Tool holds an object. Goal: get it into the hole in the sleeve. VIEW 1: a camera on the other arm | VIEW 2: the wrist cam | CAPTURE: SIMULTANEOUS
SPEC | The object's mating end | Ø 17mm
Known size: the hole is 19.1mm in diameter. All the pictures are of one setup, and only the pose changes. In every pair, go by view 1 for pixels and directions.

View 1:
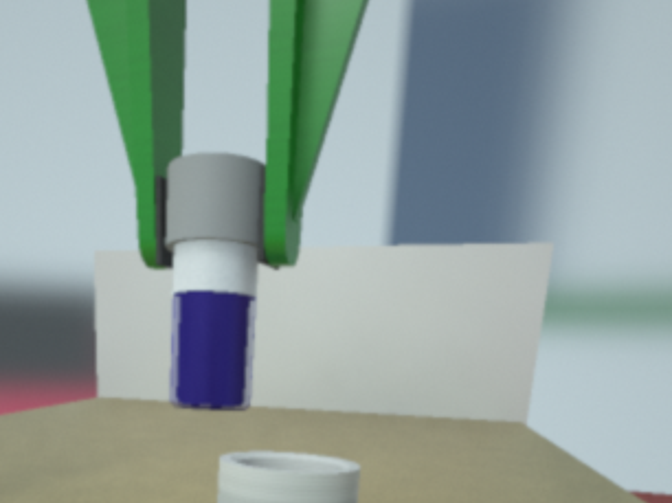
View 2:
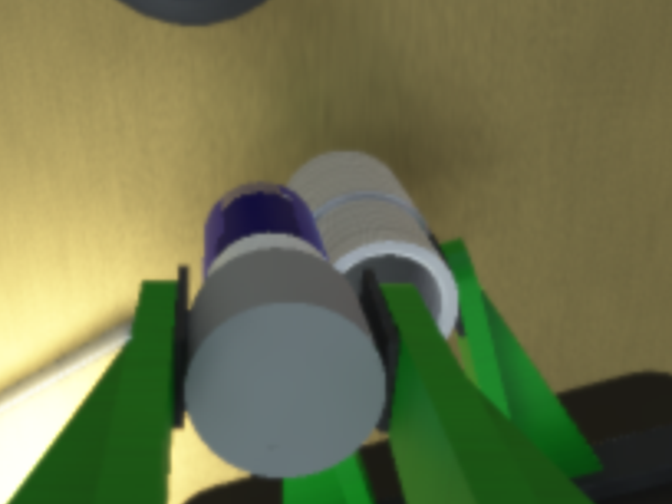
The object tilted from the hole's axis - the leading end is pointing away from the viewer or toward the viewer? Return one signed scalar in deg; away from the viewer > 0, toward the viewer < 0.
0
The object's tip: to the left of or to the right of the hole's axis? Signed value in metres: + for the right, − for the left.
-0.0156
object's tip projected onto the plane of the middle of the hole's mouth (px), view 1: (208, 442)
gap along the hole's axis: 0.0073 m

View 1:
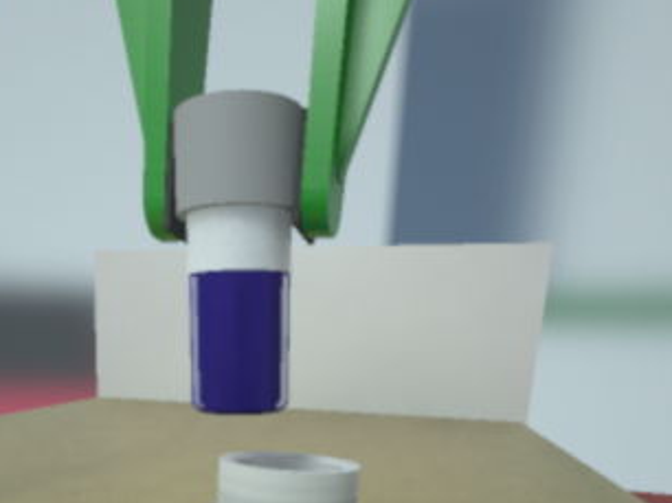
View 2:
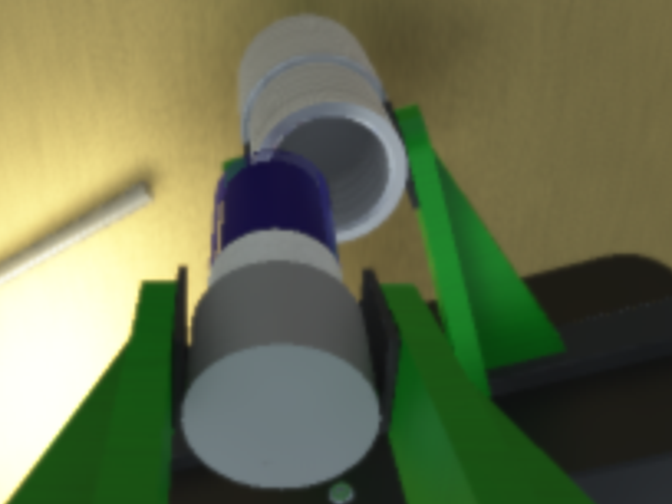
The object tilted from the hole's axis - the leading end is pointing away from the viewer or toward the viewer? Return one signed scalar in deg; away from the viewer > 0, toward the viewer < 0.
+5
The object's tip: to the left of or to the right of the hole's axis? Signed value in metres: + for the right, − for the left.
-0.0092
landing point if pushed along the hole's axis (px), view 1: (237, 456)
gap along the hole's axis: 0.0084 m

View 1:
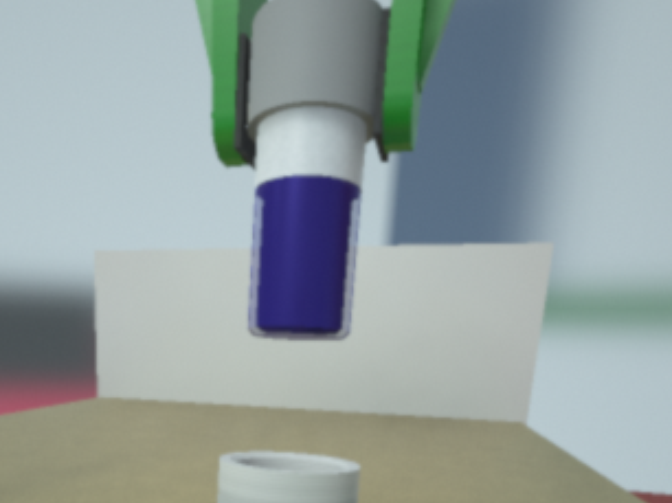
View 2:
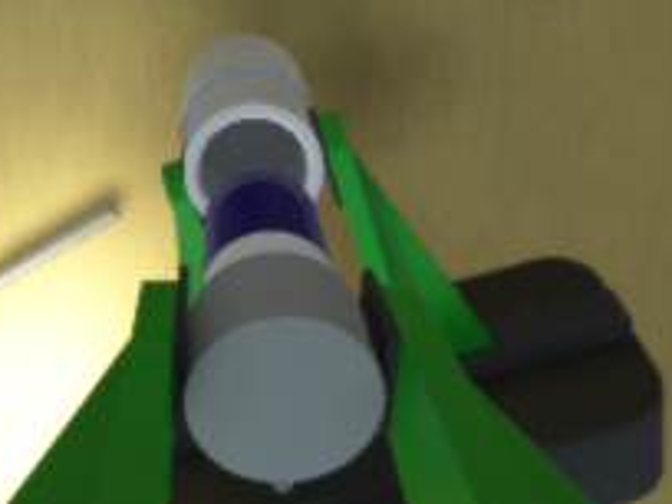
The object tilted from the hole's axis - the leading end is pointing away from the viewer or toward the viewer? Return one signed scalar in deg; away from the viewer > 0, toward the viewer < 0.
0
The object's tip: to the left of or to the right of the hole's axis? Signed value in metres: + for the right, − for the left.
0.0000
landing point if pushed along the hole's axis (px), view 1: (289, 461)
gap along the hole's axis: 0.0210 m

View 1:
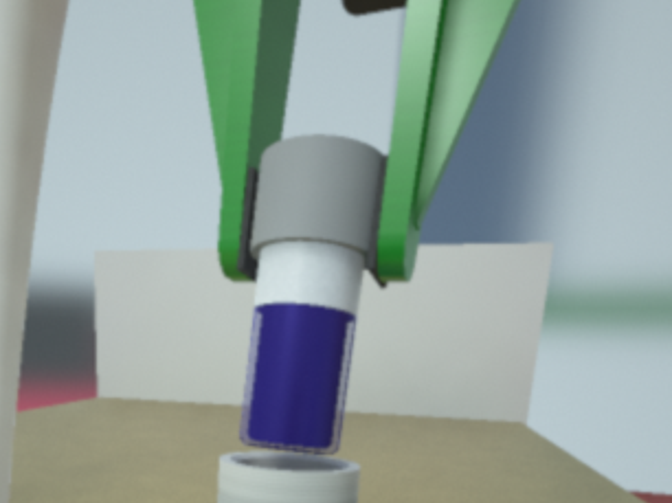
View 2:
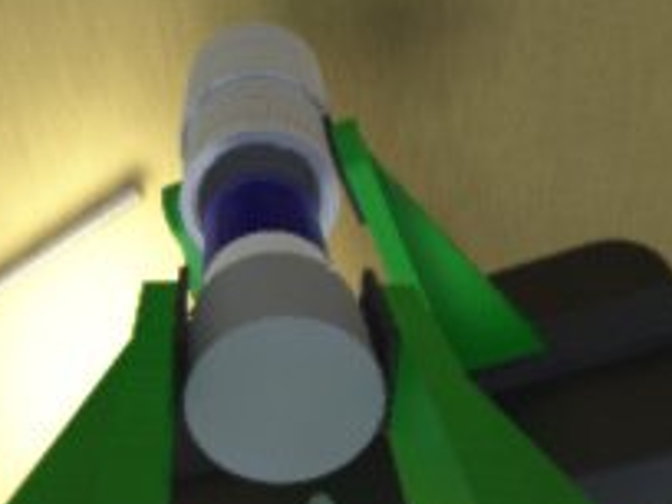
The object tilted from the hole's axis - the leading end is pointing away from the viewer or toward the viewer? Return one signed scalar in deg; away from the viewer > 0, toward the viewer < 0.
-4
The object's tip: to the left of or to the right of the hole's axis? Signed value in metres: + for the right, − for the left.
-0.0004
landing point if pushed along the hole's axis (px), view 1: (287, 462)
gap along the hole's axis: 0.0023 m

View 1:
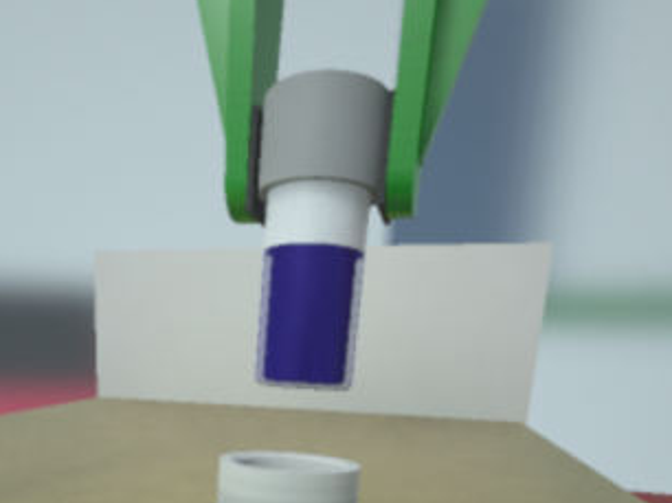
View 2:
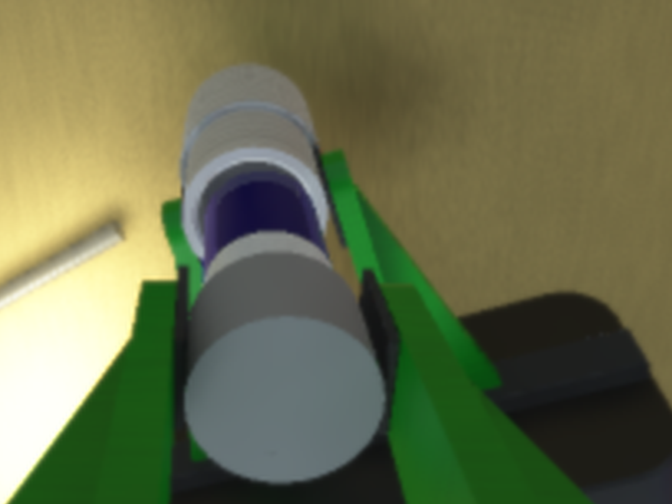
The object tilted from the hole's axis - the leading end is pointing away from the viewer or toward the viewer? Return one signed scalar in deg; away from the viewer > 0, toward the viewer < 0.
0
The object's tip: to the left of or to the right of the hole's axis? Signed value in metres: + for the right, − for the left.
+0.0014
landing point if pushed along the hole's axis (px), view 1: (297, 458)
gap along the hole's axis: 0.0127 m
